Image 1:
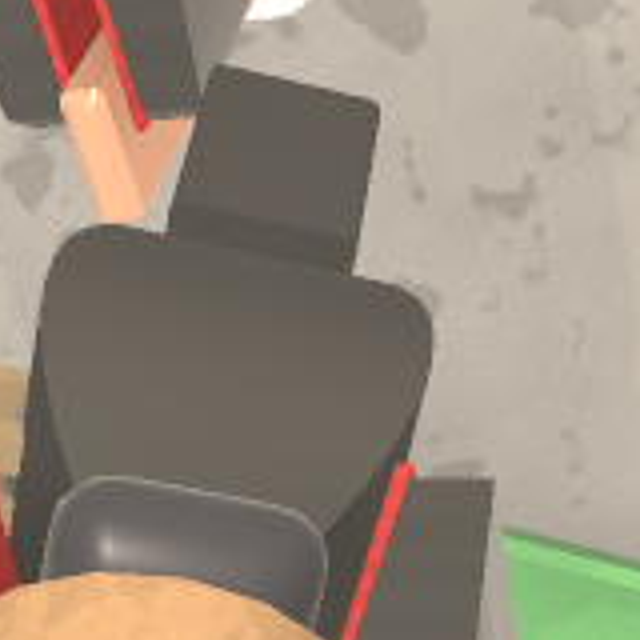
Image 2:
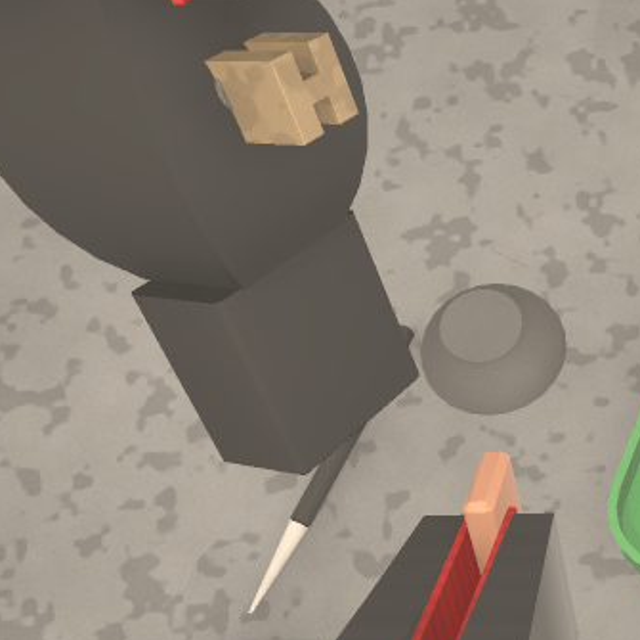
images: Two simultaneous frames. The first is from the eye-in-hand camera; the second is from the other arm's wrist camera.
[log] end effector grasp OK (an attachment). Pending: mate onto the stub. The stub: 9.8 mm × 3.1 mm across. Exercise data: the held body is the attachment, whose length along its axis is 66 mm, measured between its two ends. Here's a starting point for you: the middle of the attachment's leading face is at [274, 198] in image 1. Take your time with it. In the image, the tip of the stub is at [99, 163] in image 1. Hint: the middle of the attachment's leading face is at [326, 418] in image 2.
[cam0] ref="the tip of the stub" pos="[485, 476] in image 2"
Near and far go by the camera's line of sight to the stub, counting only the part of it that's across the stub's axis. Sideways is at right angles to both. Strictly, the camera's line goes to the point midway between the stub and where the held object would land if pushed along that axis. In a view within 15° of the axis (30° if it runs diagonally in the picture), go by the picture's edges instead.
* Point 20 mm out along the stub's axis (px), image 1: [6, 327]
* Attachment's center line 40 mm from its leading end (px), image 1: [185, 587]
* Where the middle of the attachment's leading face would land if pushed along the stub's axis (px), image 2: [348, 483]
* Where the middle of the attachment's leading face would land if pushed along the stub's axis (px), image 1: [299, 140]

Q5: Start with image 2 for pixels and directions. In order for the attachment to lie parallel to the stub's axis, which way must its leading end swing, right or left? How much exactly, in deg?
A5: Left, 5.6°

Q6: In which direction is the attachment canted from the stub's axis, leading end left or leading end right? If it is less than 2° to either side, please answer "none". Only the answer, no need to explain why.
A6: Right

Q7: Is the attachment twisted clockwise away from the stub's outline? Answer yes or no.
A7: Yes

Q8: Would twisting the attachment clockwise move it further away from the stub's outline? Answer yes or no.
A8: Yes
